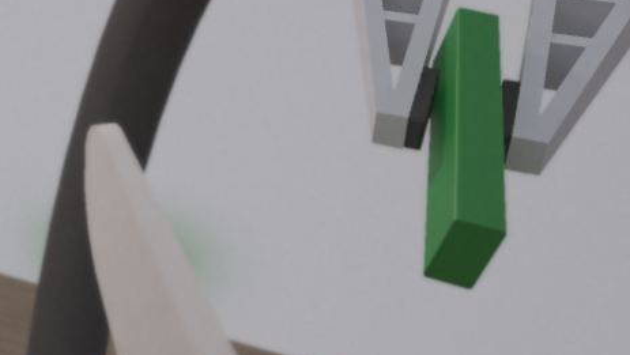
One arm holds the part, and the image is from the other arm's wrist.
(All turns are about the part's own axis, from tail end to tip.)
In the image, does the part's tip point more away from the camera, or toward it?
toward
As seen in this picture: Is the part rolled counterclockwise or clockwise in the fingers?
clockwise
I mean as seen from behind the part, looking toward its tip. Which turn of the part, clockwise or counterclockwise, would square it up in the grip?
clockwise
